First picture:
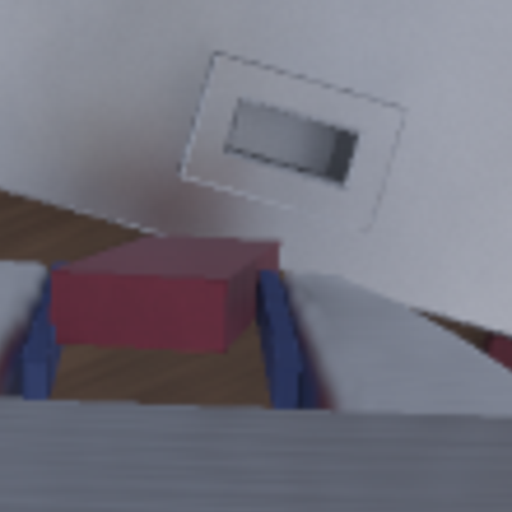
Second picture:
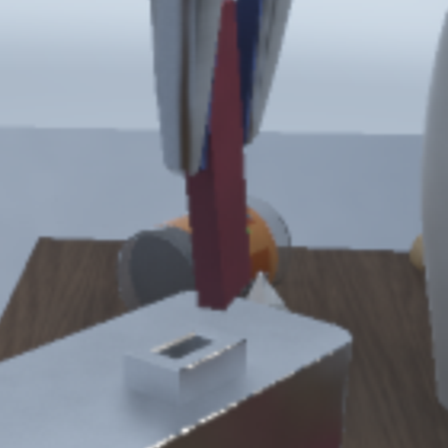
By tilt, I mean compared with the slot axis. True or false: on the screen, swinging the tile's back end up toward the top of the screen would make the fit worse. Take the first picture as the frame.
True
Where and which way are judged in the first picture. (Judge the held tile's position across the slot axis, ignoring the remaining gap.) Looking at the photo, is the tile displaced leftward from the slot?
Yes
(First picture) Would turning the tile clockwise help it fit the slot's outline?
Yes.
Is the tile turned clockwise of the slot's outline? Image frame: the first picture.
No.
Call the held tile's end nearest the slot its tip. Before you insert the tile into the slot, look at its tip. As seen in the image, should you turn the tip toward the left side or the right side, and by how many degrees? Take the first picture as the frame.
The left side, 9.6 degrees
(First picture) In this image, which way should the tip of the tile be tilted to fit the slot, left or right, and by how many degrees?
Left, 9.6 degrees
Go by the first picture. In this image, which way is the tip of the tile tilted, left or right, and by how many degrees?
Right, 9.6 degrees
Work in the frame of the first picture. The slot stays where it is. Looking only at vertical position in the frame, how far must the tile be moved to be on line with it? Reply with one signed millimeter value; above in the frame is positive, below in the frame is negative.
+15 mm
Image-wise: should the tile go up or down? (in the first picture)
Up
